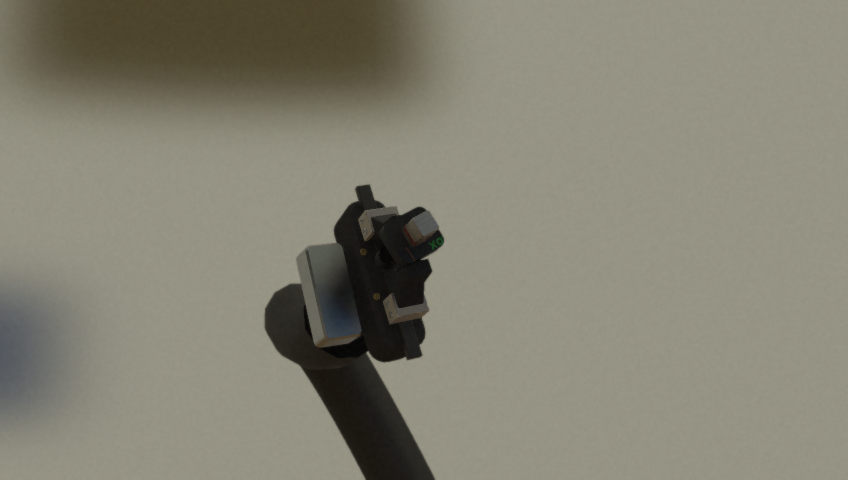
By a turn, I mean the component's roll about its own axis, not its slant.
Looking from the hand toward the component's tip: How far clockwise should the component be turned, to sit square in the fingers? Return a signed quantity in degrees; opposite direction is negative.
-17

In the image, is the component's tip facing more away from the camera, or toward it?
toward
